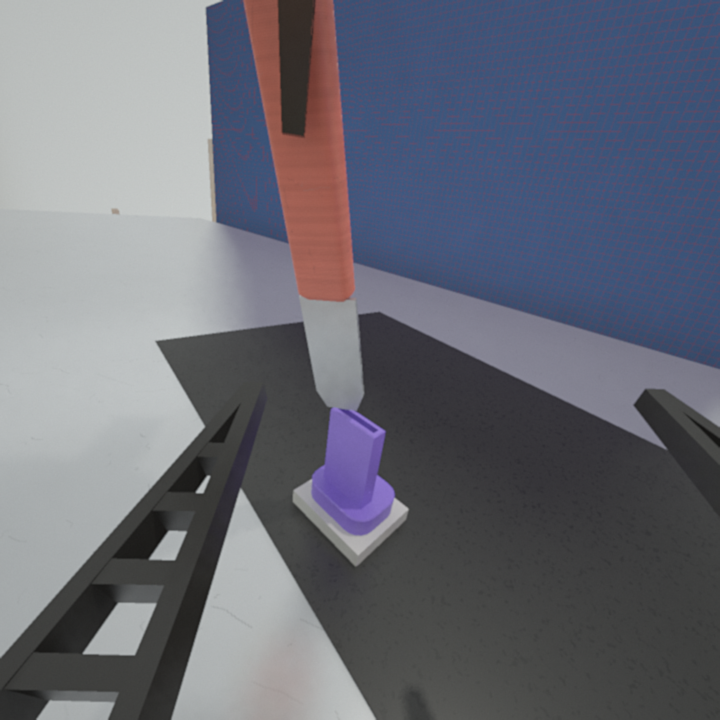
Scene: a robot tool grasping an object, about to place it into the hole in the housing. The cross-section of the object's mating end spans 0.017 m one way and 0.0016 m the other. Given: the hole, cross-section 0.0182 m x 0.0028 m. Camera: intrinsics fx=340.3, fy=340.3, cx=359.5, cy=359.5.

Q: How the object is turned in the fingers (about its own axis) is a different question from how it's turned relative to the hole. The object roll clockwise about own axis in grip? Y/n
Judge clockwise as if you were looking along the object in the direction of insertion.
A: yes
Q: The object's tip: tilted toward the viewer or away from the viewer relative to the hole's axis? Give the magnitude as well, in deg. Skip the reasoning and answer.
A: away, 12.5°
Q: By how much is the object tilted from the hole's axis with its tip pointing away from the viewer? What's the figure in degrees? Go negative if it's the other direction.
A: 12.5
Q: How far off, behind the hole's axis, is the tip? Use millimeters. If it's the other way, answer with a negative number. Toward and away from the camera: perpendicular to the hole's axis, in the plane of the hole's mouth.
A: 2.4
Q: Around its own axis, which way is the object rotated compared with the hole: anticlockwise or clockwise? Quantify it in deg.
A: anticlockwise, 28.9°
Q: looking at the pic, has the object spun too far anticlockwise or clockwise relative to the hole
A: anticlockwise
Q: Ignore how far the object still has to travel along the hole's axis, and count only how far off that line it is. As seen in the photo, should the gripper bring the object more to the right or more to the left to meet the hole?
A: It should bring it more to the right.
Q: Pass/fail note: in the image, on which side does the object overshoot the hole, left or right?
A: Left
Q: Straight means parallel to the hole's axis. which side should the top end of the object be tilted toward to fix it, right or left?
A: right
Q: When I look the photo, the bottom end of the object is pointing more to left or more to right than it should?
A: right
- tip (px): (342, 407)
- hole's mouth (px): (357, 419)
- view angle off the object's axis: 44.8°
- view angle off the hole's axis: 54.6°
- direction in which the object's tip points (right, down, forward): [0.06, 0.79, 0.61]
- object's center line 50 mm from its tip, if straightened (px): (359, 271)
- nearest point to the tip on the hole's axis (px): (358, 413)
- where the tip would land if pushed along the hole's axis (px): (341, 413)
